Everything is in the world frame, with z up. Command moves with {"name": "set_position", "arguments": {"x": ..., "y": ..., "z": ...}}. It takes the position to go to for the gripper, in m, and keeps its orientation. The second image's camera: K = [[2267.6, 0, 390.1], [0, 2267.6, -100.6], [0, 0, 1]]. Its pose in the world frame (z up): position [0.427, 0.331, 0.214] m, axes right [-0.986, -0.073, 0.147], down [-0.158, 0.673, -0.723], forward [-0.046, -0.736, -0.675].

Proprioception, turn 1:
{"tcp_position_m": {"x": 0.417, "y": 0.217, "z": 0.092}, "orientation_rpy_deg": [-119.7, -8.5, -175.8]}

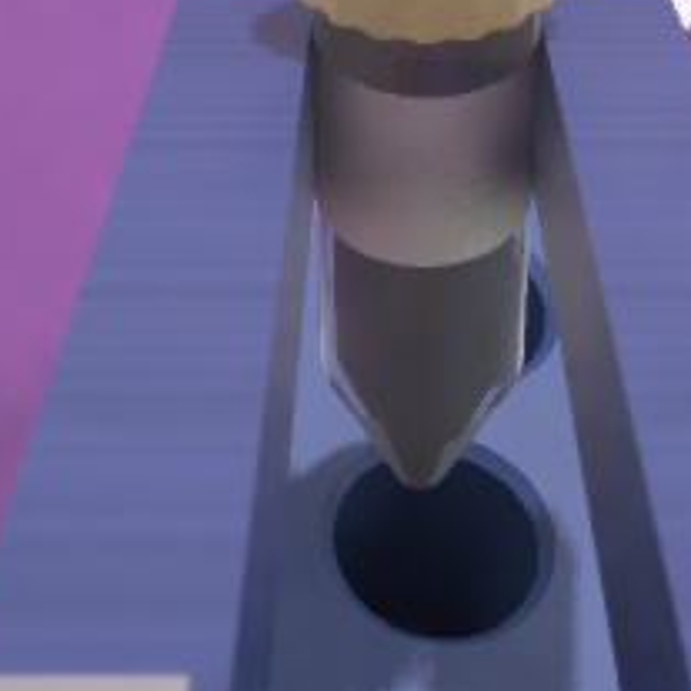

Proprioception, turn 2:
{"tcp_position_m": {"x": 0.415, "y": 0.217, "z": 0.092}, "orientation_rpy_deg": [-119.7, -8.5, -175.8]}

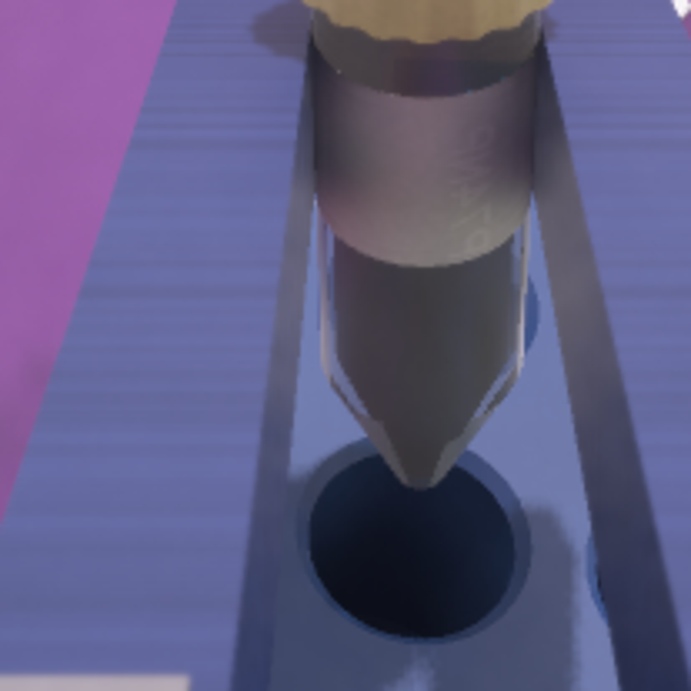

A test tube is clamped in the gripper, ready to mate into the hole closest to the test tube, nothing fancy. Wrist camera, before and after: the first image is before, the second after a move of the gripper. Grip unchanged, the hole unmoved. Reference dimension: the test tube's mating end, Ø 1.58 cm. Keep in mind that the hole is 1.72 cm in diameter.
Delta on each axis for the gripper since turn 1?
{"x": -0.002, "y": 0.000, "z": 0.000}
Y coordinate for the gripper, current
0.217 m
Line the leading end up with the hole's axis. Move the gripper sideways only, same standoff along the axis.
{"name": "set_position", "arguments": {"x": 0.415, "y": 0.221, "z": 0.092}}
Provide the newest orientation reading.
[-119.7, -8.5, -175.8]
